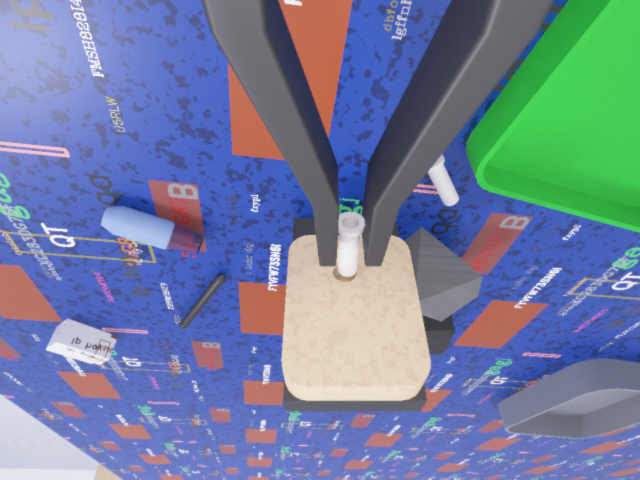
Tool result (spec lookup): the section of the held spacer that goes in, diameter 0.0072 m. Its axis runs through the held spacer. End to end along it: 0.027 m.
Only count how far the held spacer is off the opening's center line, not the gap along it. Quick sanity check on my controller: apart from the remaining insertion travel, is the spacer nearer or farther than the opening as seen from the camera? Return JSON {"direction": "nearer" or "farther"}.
{"direction": "nearer"}

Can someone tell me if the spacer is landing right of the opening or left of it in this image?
It's landing right of it.

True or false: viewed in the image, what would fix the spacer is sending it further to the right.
False

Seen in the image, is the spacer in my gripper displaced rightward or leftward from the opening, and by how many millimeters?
Rightward, 0.9 mm
